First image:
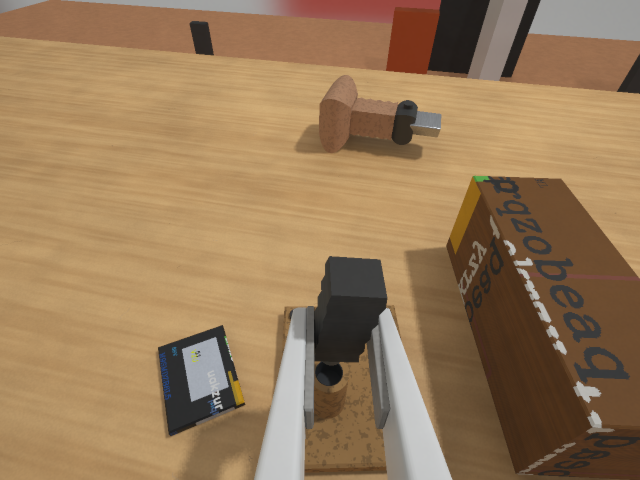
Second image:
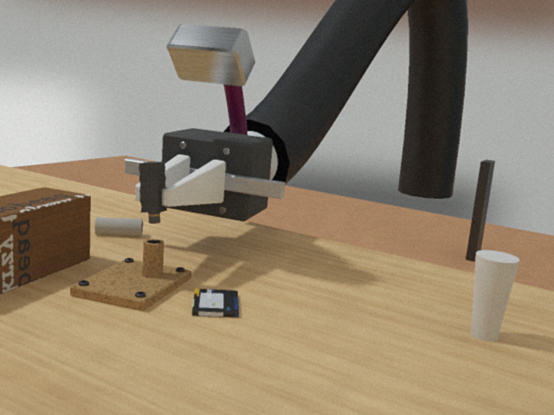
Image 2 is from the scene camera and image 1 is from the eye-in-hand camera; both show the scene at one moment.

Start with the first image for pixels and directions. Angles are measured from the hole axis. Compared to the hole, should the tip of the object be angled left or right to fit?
Right.

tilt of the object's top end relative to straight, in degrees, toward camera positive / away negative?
+2°

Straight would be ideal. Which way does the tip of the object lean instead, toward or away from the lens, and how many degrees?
Away from the lens, 2°
